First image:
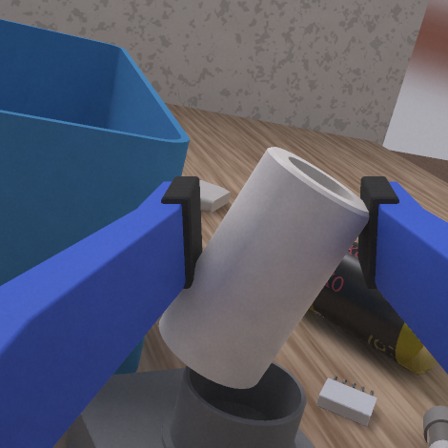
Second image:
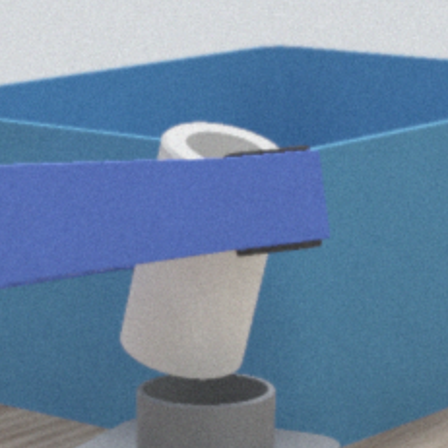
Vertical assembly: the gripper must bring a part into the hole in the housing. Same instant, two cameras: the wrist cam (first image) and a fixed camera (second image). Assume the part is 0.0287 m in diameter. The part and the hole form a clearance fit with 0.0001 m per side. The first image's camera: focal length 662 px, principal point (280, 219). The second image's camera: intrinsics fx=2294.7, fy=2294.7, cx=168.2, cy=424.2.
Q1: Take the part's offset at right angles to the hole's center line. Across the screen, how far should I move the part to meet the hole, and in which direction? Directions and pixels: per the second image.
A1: 6 mm to the right
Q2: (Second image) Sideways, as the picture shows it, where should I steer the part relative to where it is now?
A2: Further right
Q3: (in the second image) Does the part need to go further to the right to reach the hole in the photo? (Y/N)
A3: Y
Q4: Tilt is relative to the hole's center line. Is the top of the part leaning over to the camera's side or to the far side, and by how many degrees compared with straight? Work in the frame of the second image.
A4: To the camera's side, 13.3 degrees.
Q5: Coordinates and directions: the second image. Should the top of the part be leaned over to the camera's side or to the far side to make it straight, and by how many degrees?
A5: To the far side, 13.3 degrees.
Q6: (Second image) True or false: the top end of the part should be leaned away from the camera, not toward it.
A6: True
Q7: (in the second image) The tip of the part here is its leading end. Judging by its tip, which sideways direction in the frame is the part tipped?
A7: Left
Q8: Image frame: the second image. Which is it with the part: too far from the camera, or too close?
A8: Too far from the camera, 9 mm.
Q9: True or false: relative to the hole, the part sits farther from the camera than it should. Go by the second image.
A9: True
